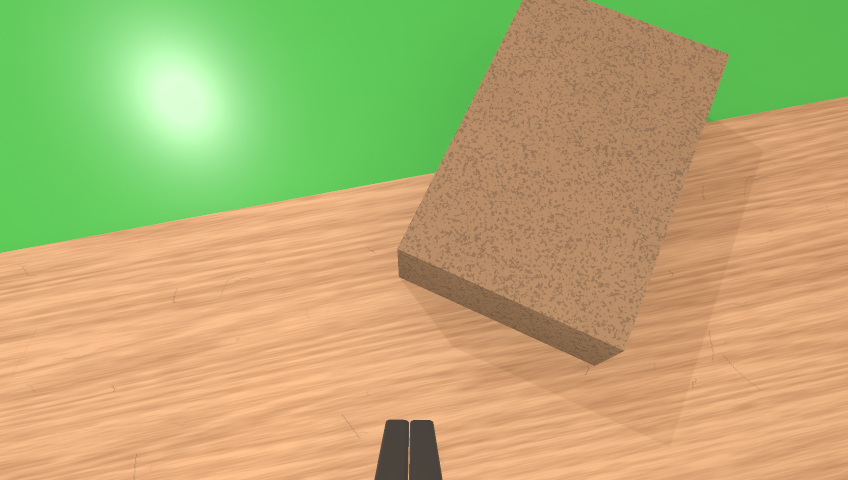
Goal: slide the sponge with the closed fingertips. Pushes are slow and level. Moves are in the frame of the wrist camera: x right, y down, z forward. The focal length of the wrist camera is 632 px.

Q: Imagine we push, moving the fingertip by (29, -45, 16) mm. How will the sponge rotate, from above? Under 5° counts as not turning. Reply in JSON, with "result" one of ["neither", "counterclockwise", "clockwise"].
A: {"result": "neither"}

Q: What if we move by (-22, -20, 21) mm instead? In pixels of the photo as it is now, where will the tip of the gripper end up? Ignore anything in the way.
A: (332, 361)
